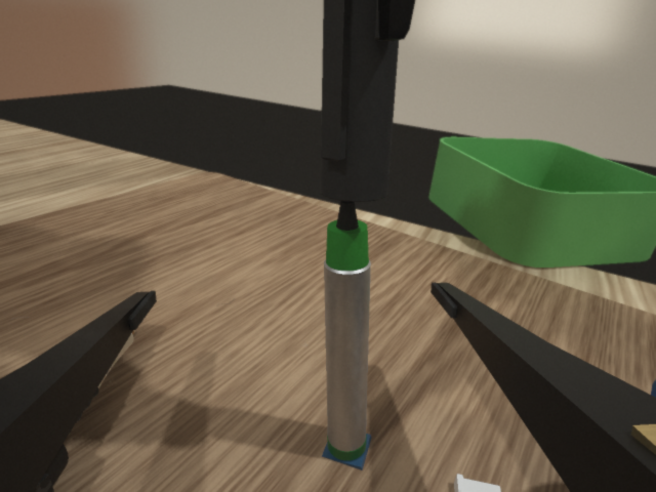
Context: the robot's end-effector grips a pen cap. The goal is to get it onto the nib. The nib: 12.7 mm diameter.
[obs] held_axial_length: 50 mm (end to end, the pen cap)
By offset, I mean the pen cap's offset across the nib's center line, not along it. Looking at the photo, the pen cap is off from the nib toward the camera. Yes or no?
Yes

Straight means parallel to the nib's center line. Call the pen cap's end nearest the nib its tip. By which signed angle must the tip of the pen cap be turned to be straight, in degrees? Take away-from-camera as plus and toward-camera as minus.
+4°

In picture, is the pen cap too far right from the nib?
Yes

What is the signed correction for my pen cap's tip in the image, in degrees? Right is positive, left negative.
2°

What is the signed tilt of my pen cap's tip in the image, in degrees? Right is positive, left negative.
-2°
